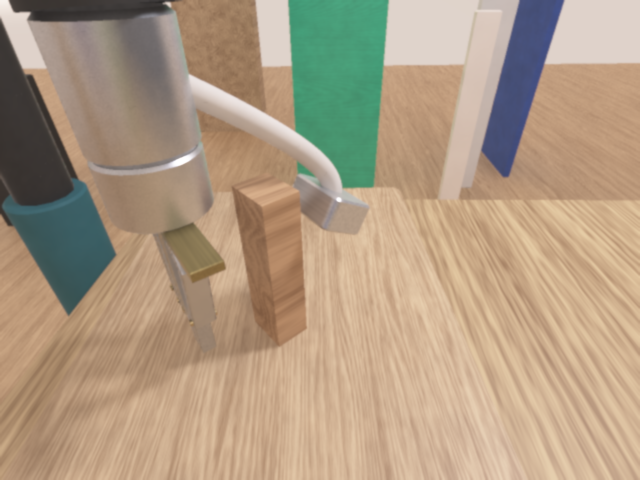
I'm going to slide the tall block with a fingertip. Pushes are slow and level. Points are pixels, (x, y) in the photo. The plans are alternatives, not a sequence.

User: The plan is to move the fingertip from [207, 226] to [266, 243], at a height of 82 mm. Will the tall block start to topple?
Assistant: Yes

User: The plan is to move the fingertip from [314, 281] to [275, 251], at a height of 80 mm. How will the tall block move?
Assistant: It starts to tip over.
